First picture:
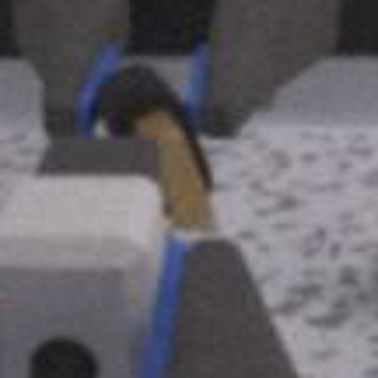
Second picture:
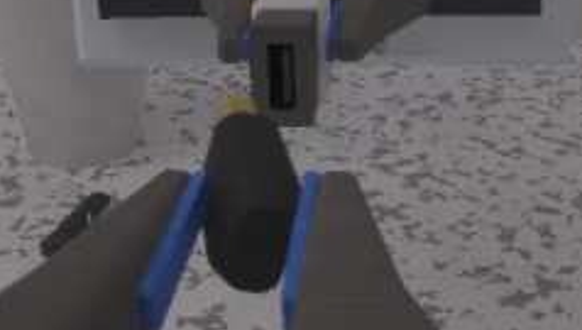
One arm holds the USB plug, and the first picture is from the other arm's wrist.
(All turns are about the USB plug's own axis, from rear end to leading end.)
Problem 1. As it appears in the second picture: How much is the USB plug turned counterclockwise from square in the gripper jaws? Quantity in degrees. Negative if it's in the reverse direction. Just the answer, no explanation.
-20

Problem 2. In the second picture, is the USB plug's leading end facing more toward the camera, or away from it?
Away
